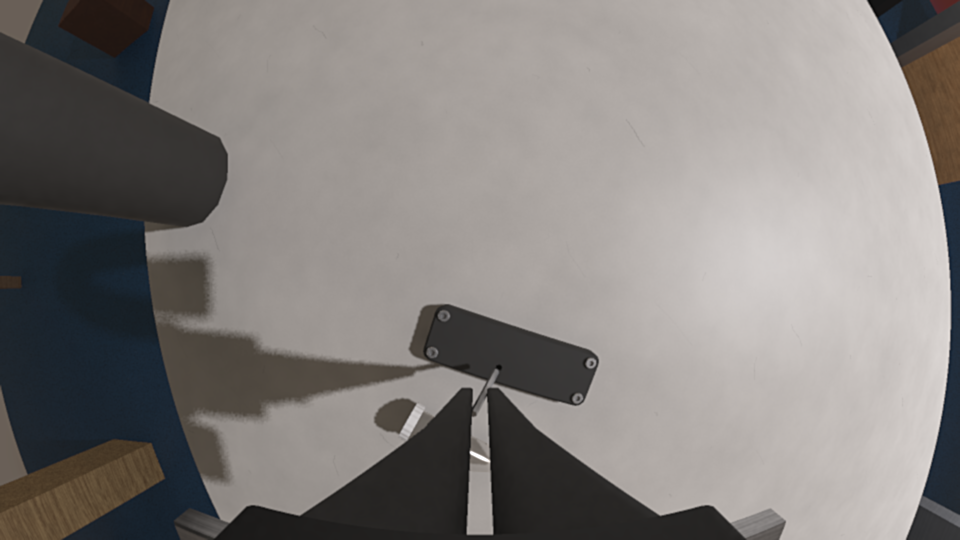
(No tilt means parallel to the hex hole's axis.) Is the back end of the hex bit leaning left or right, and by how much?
Left, 12.3°
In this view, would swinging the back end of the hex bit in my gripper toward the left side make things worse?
Yes
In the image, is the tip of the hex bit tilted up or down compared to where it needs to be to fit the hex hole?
up
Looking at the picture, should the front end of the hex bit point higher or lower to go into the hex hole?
lower
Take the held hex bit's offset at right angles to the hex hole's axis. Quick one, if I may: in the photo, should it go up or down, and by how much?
Down, 2.0 mm
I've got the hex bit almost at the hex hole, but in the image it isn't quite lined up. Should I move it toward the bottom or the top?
bottom
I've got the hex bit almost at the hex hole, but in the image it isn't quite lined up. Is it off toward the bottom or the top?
top
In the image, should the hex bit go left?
No
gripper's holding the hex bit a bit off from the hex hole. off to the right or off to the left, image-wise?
to the left
